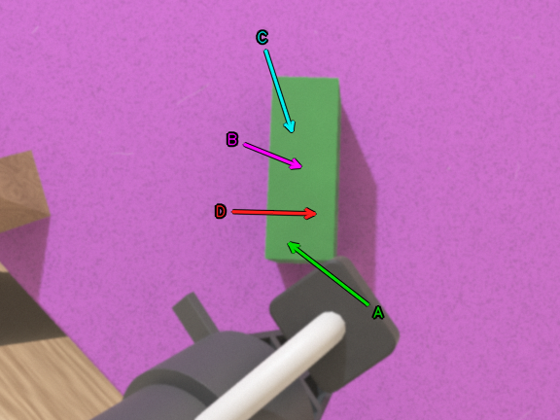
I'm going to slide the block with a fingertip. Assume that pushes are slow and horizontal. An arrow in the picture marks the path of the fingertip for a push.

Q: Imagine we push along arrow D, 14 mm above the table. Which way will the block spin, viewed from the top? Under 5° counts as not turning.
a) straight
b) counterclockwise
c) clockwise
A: b
